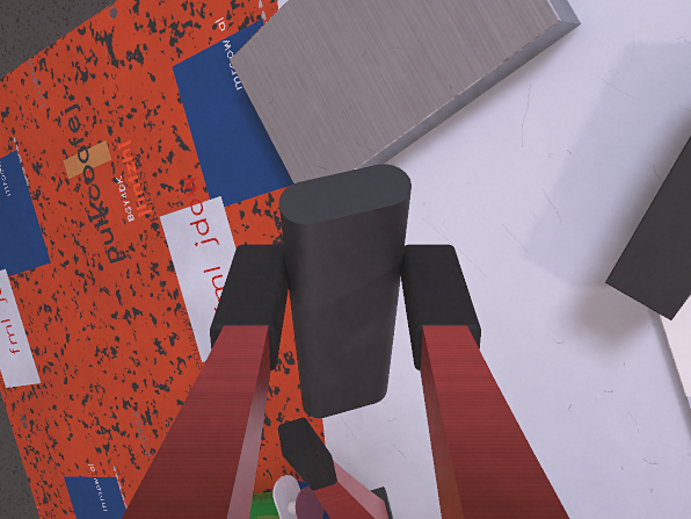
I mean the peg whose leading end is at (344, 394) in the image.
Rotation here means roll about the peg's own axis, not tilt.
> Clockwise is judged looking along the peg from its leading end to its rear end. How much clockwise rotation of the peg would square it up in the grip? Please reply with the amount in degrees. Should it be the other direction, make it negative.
-17
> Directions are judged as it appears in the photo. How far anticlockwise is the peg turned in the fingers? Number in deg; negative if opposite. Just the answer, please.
17
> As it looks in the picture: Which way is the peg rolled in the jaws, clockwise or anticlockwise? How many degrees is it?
anticlockwise, 17°
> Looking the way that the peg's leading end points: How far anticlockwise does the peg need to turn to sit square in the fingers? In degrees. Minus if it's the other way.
-17
